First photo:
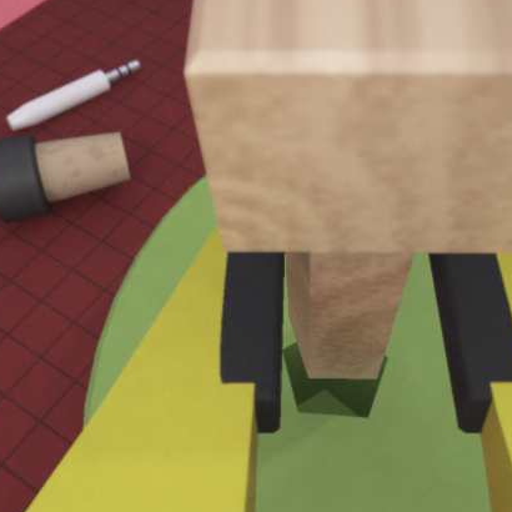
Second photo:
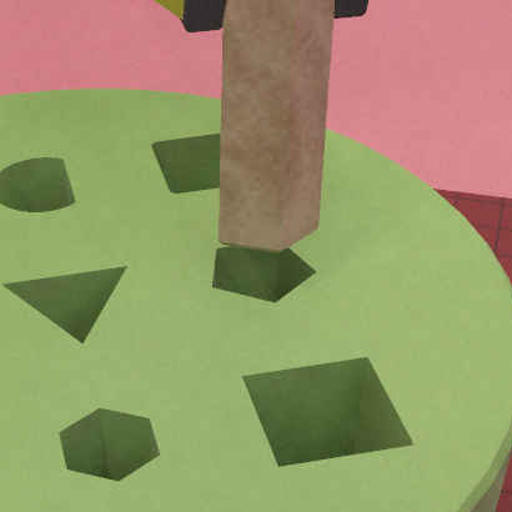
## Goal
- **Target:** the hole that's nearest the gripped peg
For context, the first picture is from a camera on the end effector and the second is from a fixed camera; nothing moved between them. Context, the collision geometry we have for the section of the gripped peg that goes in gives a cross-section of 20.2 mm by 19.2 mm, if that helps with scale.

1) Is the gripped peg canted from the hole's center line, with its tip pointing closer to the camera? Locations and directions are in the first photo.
No

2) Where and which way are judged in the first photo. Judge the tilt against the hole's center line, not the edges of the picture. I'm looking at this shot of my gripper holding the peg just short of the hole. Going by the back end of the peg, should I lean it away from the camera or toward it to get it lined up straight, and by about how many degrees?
Away from the camera, 9.5°

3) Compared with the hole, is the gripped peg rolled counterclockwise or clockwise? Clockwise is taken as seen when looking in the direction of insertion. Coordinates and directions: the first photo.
Counterclockwise

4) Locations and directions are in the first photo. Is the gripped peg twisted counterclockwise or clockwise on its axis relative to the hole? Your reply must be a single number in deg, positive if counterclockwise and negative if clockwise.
3.1

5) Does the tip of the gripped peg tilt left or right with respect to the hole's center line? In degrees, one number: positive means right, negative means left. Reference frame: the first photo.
0.9

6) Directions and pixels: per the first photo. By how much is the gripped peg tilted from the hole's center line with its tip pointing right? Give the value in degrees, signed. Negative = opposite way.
0.9

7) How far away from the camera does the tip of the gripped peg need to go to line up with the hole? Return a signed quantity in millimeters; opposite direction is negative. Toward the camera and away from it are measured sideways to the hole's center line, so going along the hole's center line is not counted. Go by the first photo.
-2.2

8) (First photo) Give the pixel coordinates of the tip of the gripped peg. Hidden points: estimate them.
(341, 335)

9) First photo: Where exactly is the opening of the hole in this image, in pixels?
(334, 369)

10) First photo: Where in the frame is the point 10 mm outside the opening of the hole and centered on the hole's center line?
(338, 345)

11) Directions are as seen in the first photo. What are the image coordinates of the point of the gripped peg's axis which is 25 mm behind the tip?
(348, 281)

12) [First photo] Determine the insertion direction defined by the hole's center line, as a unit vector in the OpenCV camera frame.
[-0.04, 0.67, 0.74]

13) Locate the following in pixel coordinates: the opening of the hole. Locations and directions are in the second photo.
(259, 269)

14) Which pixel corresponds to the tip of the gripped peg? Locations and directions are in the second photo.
(262, 233)

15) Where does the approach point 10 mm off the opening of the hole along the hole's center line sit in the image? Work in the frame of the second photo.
(262, 227)

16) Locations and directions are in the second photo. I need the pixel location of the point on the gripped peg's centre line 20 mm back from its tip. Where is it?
(267, 133)

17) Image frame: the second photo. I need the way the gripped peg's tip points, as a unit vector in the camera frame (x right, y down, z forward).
[0.04, 0.82, 0.57]

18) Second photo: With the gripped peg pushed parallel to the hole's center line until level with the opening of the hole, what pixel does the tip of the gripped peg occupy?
(260, 275)

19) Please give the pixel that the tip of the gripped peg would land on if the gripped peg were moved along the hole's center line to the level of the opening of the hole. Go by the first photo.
(337, 360)

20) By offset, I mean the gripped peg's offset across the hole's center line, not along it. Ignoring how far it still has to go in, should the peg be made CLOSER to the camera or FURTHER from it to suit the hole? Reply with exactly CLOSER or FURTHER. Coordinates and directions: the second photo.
FURTHER

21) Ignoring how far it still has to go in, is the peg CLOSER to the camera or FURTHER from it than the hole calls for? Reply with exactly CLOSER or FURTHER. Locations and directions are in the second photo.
CLOSER
